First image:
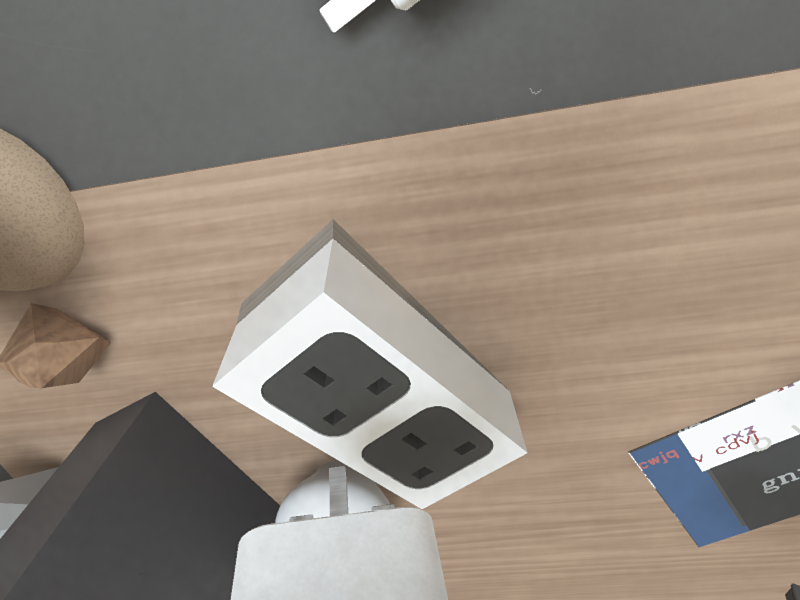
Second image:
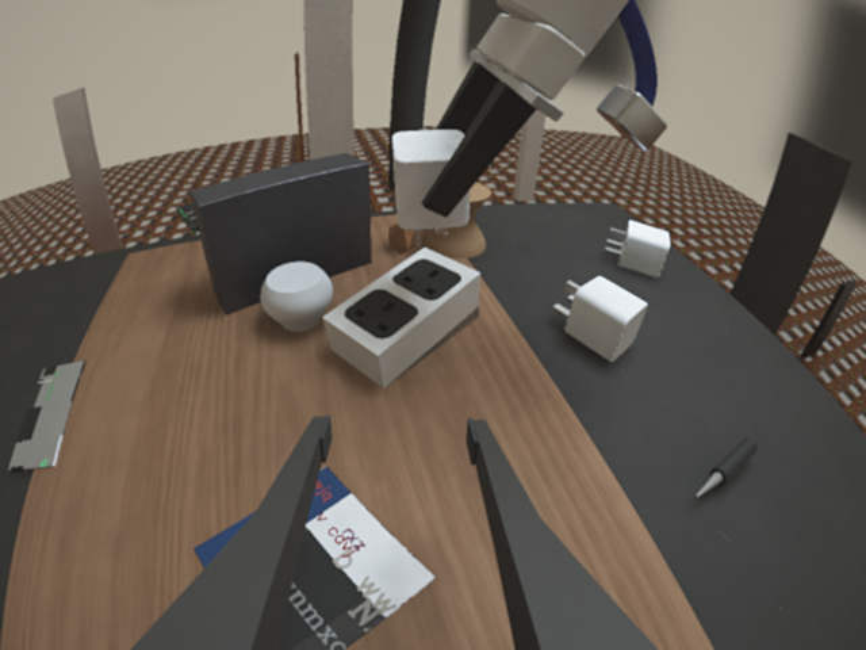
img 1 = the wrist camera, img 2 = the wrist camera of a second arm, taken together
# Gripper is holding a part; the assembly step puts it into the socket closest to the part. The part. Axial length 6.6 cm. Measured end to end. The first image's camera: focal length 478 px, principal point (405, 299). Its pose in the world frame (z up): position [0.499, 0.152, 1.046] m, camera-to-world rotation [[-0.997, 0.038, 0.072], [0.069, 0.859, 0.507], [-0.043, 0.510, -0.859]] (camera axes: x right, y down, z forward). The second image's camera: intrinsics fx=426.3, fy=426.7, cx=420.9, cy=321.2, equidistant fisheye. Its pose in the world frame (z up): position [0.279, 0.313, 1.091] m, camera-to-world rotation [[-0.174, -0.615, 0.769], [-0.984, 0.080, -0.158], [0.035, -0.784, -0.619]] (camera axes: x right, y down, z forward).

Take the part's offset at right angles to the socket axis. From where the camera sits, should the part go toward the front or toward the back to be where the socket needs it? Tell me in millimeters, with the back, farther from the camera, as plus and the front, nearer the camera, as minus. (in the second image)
+4.3 mm

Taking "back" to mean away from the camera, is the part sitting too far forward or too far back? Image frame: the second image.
too far forward

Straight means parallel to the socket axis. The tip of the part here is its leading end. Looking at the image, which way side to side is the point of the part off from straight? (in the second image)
Left

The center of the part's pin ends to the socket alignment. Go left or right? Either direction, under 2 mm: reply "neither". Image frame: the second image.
Left

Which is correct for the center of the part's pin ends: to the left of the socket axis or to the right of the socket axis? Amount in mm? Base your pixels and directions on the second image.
Right, 4.0 mm

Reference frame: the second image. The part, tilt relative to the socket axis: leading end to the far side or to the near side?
Far side

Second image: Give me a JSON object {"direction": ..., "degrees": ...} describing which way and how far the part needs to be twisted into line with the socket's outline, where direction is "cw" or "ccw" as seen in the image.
{"direction": "ccw", "degrees": 43}

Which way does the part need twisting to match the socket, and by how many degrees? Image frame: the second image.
Counterclockwise, 43°
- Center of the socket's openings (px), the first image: (336, 389)
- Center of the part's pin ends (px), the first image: (340, 492)
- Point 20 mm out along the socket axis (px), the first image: (330, 438)
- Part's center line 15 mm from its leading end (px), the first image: (342, 549)
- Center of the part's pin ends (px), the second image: (430, 233)
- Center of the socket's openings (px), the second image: (427, 278)
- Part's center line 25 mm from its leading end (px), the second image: (430, 202)
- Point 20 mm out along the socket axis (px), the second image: (425, 255)
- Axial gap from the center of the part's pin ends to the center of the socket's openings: 40.6 mm
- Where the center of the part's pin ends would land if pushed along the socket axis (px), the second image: (432, 281)
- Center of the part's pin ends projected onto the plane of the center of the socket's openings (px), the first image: (349, 381)

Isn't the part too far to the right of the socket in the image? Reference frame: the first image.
Yes

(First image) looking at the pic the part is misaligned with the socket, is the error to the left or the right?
to the right
